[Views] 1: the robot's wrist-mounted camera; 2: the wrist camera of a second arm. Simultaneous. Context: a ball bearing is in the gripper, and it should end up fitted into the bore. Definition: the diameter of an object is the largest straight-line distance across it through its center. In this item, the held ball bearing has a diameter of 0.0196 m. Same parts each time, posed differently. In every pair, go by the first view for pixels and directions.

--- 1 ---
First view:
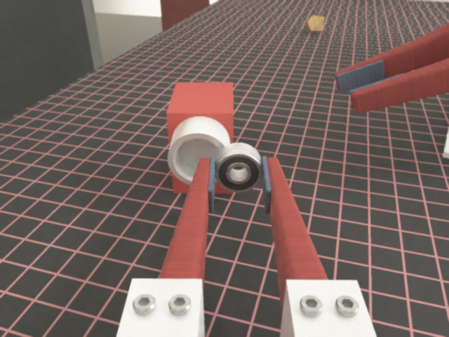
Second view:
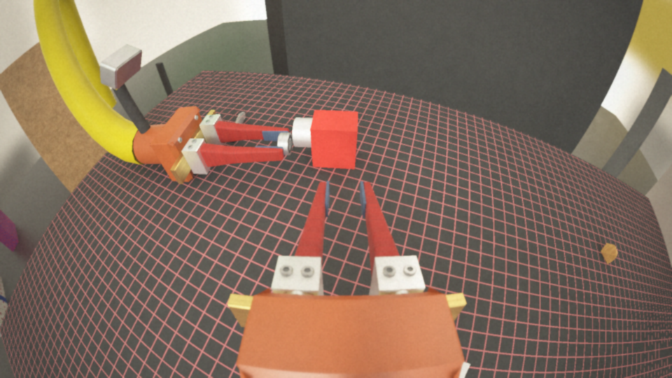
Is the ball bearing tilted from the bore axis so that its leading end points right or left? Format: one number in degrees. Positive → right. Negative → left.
0

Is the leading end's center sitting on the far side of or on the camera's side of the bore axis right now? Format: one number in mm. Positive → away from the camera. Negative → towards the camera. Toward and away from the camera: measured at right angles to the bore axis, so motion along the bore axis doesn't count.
-1.2
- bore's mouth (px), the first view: (198, 160)
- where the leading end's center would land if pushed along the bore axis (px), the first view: (238, 160)
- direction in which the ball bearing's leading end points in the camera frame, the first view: [0.01, -0.54, 0.84]

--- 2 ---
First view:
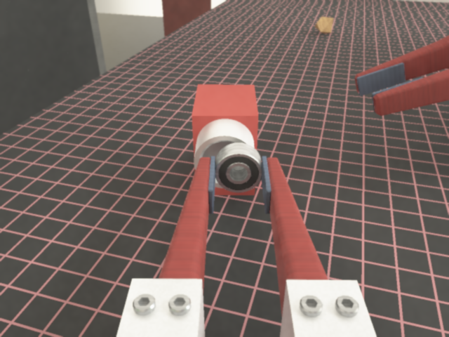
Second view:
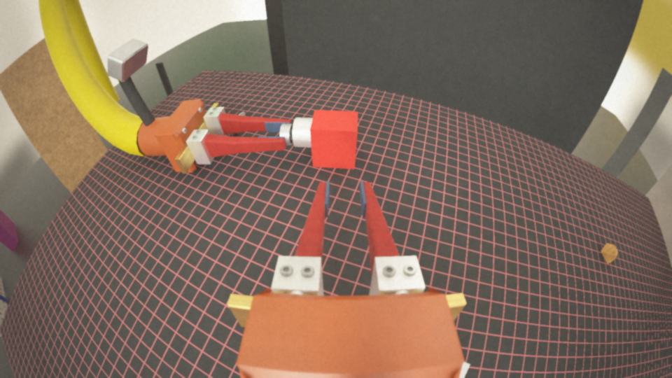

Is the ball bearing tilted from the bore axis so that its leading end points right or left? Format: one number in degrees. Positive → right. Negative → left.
0

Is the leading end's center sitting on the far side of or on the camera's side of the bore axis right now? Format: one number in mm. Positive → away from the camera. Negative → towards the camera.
-1.7
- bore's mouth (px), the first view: (224, 163)
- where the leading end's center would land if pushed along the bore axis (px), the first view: (238, 159)
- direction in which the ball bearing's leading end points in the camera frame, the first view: [0.01, -0.54, 0.84]

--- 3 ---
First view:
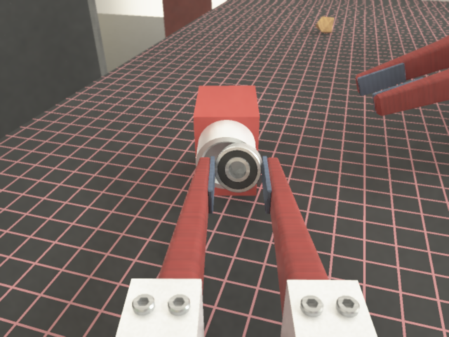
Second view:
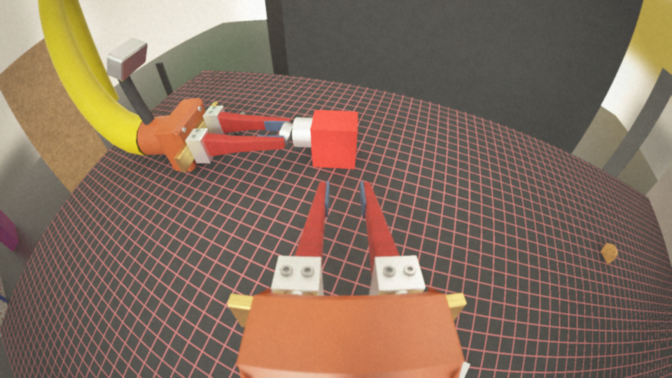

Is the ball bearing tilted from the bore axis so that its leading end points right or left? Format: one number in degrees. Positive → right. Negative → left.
8

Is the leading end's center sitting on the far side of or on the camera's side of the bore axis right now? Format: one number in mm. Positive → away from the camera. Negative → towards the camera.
-1.5
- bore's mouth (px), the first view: (226, 163)
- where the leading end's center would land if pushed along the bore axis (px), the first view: (239, 160)
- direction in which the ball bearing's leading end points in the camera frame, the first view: [0.15, -0.24, 0.96]
